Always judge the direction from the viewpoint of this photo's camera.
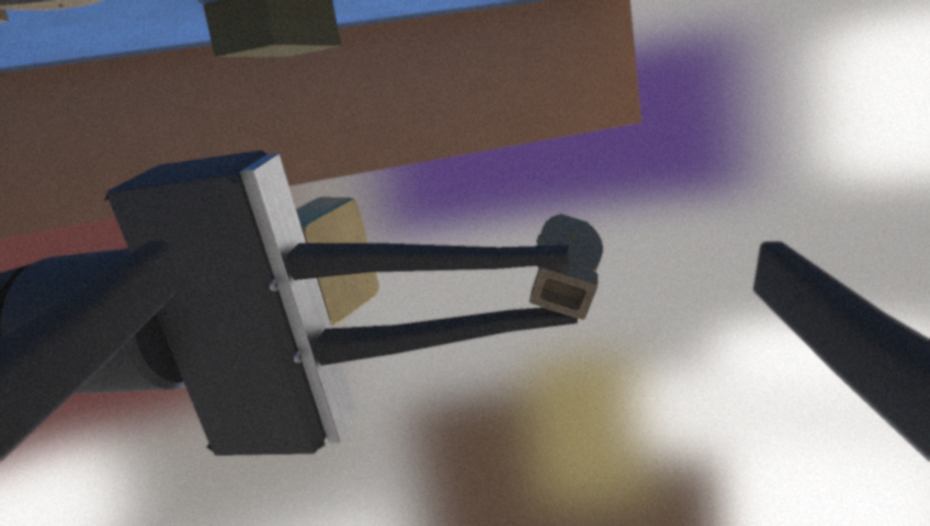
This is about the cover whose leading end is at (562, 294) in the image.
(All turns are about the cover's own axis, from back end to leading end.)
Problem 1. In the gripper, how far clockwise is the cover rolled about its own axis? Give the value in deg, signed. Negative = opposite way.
+25

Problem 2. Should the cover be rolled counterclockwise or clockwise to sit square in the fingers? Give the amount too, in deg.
counterclockwise, 25°
